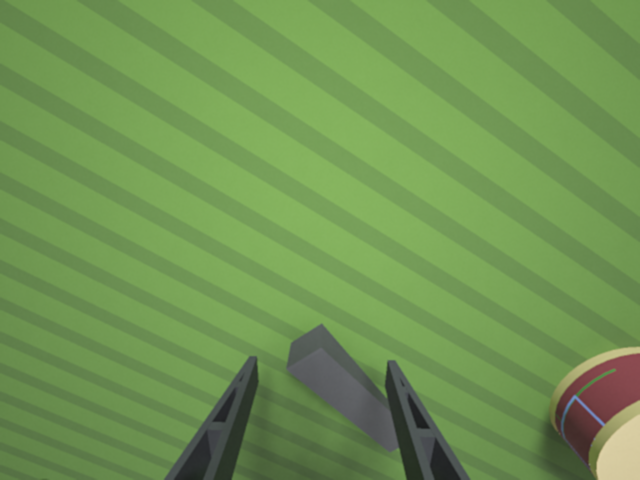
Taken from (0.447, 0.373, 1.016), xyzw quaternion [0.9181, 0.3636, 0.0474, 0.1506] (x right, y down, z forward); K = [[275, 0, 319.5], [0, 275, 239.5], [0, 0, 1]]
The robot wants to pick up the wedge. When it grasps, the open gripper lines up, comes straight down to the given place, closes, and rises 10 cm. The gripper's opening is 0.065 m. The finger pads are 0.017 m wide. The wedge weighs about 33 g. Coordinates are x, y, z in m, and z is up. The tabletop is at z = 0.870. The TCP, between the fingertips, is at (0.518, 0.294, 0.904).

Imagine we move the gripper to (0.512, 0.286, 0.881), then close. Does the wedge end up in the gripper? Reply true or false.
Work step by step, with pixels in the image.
Open fingertips: (250, 341) and (359, 344)
Their height above the table: 0.011 m
Way in: clear.
The fingers overlap it by 0.012 m from their tips.
They meet a corner or a slope.
That's too steep for friction to hold.
Answer: false

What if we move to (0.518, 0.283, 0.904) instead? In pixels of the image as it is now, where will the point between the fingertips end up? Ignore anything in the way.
(305, 382)

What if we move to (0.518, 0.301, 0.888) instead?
(331, 342)

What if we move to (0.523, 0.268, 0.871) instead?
(301, 359)

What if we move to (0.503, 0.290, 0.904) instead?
(293, 358)

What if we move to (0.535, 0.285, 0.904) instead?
(333, 399)

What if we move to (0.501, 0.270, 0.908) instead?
(263, 386)

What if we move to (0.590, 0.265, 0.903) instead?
(376, 465)
